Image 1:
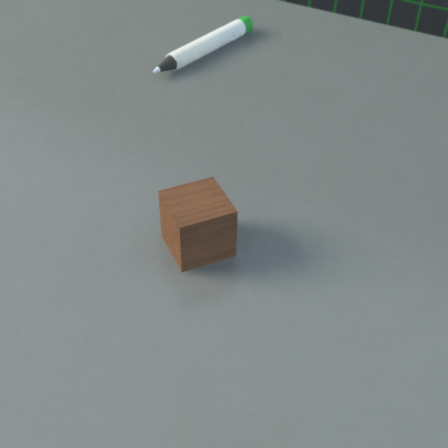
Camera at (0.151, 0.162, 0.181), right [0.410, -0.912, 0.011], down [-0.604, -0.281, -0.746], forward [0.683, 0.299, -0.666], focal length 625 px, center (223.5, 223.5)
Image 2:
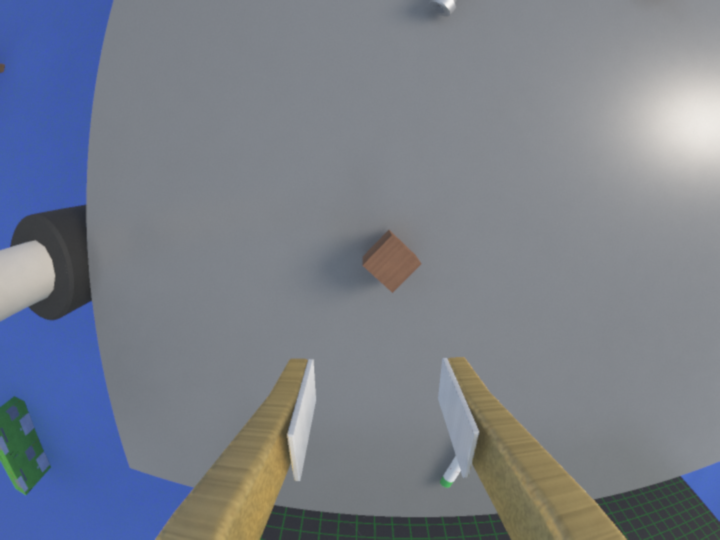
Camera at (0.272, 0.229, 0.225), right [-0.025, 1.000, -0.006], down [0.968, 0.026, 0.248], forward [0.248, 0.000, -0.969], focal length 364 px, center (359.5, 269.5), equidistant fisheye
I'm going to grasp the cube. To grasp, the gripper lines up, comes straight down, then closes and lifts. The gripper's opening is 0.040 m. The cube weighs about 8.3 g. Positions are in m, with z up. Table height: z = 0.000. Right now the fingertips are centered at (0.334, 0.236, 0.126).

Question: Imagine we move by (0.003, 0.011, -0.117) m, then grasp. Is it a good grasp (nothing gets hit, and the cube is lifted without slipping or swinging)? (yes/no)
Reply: no

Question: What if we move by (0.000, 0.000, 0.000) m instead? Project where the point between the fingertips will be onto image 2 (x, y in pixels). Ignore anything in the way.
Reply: (378, 380)

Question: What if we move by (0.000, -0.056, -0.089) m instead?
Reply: (270, 290)
